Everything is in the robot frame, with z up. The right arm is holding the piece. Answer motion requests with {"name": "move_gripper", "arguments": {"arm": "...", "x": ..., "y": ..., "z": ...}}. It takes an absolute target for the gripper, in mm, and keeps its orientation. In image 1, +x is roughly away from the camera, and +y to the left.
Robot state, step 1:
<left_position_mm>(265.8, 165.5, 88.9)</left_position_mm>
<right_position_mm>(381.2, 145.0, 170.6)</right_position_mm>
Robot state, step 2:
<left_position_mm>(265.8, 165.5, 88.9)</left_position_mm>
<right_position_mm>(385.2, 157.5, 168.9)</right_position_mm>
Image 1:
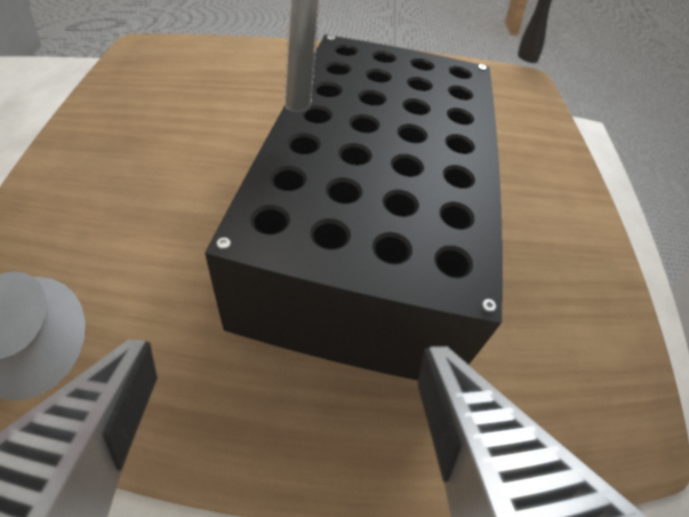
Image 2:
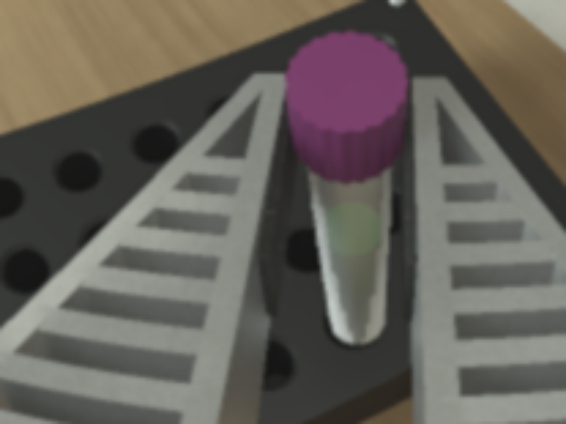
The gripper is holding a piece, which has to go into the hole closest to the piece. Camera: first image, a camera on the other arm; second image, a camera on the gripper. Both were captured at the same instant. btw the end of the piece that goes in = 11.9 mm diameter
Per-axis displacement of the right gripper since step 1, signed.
(4.0, 12.5, -1.7)
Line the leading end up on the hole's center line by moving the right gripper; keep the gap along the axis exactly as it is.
{"name": "move_gripper", "arguments": {"arm": "right", "x": 381.9, "y": 153.9, "z": 168.9}}
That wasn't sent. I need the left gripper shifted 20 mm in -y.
{"name": "move_gripper", "arguments": {"arm": "left", "x": 265.8, "y": 145.5, "z": 88.9}}
